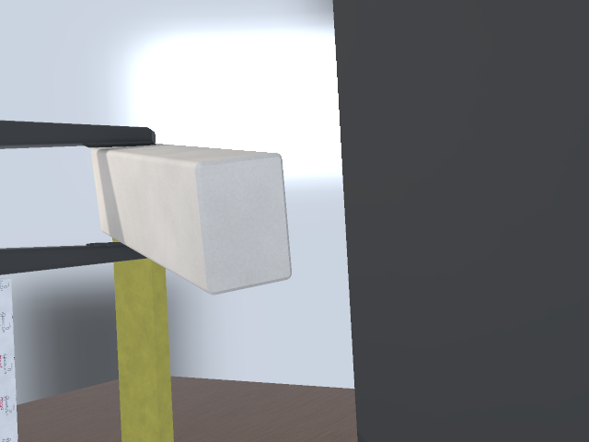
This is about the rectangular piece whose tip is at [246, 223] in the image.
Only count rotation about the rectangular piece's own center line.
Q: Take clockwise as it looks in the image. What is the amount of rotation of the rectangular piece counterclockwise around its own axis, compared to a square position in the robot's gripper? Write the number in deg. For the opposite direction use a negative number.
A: +7

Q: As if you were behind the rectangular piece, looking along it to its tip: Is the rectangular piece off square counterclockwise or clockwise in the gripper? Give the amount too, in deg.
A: clockwise, 7°
